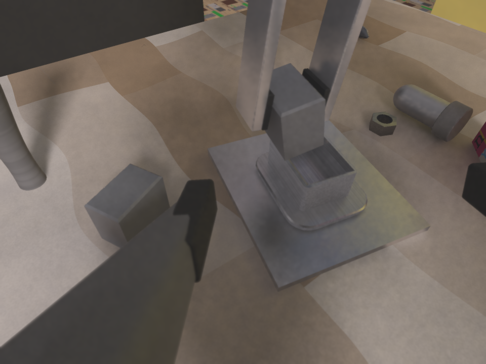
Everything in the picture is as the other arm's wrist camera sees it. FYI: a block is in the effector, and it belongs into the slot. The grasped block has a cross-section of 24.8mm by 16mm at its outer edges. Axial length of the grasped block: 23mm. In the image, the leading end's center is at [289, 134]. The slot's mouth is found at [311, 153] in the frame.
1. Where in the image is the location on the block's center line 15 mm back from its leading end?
[287, 104]
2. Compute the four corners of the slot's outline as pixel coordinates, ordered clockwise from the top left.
[278, 139], [313, 130], [347, 168], [309, 180]
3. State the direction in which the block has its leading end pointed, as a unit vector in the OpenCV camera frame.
[0.15, 0.60, 0.79]
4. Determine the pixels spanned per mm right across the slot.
2.4
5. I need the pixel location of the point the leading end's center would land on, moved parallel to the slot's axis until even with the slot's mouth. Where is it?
[286, 155]
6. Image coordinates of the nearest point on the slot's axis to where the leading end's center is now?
[316, 132]
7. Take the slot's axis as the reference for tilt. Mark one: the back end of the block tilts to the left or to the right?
left
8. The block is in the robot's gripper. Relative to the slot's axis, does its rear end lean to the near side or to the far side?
near side
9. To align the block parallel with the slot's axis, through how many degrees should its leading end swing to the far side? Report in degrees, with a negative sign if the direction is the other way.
-7
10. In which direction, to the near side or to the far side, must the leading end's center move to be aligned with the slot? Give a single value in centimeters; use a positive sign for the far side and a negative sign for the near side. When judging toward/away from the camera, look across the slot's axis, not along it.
0.39
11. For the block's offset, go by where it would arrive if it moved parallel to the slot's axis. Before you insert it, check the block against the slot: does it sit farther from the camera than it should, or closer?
Closer
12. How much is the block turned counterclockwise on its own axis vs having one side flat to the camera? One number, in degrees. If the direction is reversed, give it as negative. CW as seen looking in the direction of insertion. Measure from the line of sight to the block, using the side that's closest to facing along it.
24
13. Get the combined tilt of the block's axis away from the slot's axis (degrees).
11
